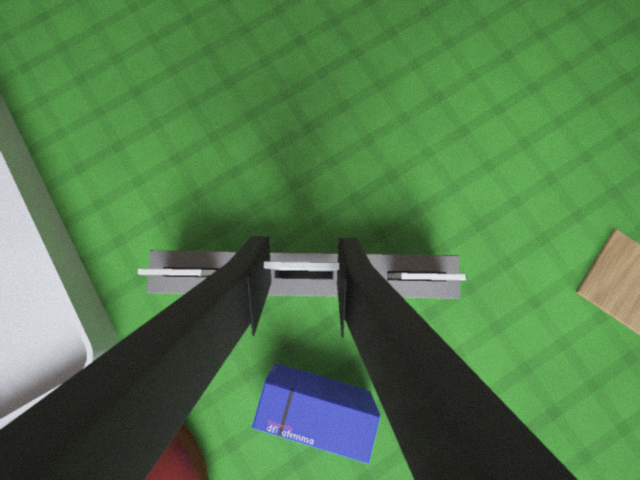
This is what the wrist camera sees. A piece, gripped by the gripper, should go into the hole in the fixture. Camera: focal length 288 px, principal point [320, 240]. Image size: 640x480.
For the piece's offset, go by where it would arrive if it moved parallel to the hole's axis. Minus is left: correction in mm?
-1.5 mm

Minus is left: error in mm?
1.5 mm

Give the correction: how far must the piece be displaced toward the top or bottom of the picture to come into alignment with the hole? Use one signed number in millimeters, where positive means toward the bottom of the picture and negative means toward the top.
+2.8 mm

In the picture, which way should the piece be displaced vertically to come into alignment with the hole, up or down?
Down
